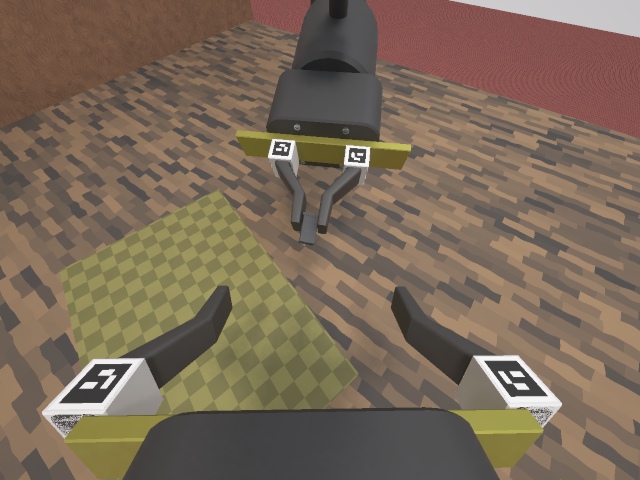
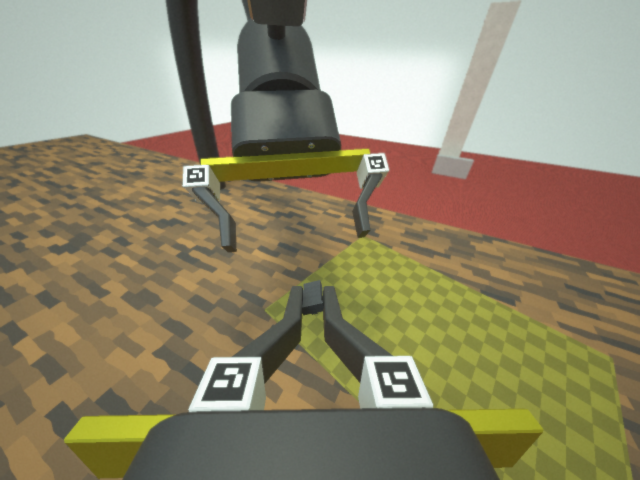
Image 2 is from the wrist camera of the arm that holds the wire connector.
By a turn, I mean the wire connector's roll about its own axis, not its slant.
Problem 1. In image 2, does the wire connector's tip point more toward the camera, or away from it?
Away
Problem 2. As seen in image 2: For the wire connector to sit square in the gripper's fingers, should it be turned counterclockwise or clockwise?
Clockwise
